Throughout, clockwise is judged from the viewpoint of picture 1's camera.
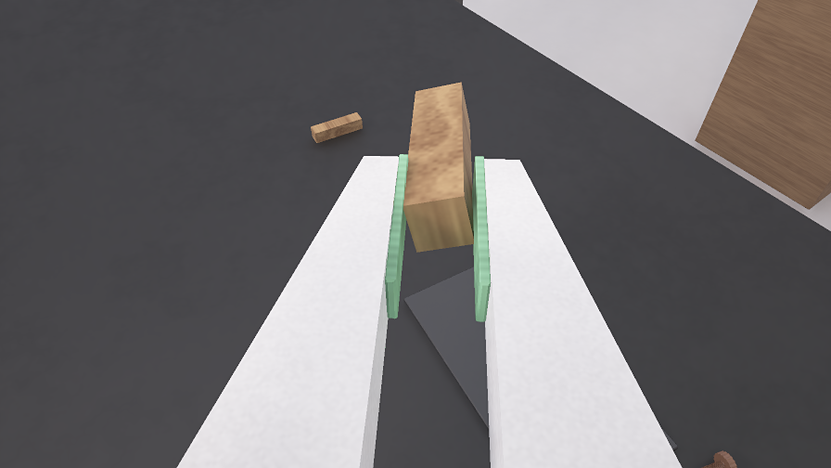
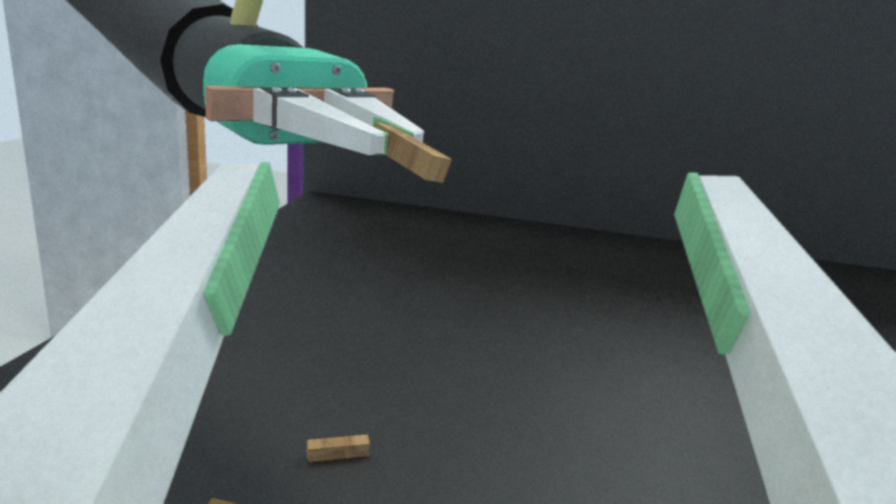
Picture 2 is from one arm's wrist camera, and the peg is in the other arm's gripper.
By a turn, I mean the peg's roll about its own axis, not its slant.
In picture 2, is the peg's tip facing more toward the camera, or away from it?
toward
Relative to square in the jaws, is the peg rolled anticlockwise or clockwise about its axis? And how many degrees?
anticlockwise, 13°
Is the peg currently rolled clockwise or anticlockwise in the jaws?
anticlockwise
